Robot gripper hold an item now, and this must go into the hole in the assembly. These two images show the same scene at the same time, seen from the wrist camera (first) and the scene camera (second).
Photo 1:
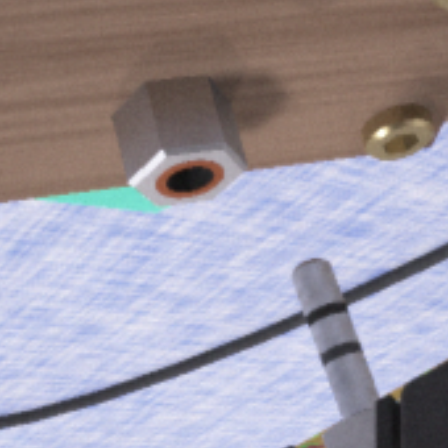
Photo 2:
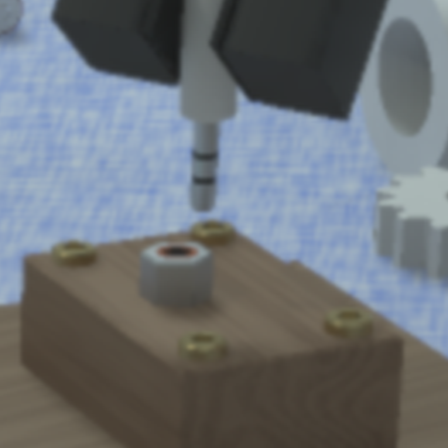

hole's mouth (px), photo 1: [189, 179]
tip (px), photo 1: [308, 264]
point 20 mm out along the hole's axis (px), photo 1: [248, 407]
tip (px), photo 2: [202, 208]
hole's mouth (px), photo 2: [177, 251]
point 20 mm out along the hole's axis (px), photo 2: [183, 110]
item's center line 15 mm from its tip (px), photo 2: [208, 104]
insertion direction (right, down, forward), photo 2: [0.05, 0.88, 0.47]
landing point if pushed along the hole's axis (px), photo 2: [199, 270]
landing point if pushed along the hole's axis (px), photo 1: [283, 170]

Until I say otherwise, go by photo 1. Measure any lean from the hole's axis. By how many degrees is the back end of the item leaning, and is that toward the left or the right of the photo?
5°, toward the right.

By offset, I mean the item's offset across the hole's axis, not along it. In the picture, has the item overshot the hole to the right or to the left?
It has overshot to the right.

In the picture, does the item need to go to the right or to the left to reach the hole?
It needs to go to the left.

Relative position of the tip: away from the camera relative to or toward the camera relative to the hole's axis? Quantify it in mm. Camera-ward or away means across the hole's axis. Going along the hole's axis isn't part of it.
2.6 mm away

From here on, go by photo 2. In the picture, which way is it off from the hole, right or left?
right

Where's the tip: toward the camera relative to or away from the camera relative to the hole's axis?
toward

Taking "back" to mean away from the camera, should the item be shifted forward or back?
back
